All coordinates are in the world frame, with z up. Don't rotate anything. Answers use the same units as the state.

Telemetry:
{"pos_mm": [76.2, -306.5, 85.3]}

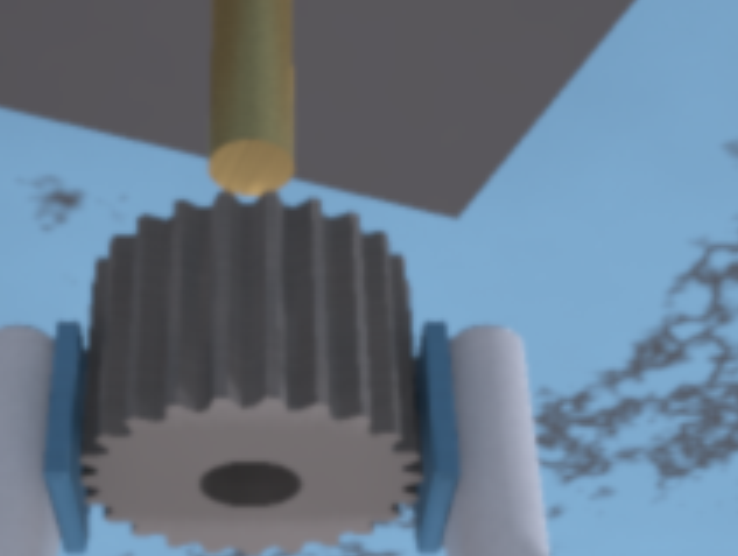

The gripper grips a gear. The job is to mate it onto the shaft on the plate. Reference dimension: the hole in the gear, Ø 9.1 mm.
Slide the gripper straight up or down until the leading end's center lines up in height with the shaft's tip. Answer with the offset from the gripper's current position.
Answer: [0.0, 0.0, -15.2]
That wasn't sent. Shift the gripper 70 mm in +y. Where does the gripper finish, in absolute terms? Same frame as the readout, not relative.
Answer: [76.2, -236.5, 85.3]
